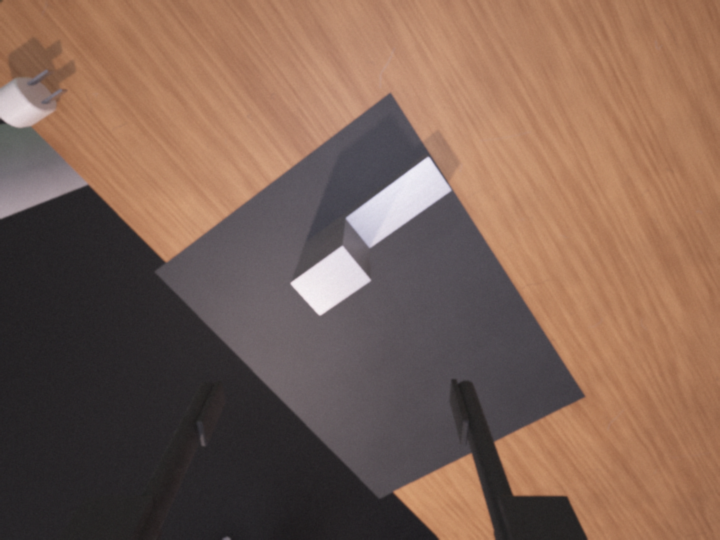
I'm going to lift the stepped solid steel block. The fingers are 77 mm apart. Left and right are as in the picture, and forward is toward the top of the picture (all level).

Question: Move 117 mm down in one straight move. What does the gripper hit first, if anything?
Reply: Nothing
